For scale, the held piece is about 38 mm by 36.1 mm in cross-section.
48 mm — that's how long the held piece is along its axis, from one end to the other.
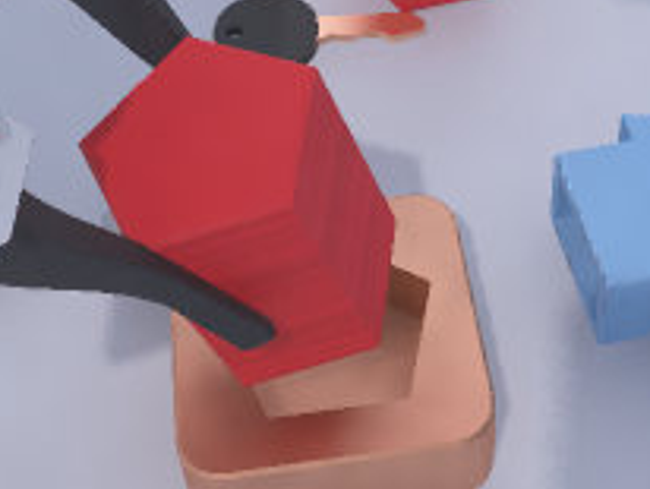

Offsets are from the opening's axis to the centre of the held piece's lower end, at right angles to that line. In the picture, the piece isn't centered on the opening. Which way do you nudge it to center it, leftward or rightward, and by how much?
Rightward, 4.0 mm
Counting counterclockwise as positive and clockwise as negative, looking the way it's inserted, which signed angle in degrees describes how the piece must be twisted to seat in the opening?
-2°
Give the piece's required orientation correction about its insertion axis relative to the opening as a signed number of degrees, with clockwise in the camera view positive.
2°
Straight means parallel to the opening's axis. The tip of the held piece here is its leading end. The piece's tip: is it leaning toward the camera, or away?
away
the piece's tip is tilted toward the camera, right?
no
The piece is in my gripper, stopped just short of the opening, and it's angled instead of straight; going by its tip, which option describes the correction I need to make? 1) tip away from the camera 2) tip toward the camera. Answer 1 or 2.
2
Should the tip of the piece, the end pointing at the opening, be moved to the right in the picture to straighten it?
No
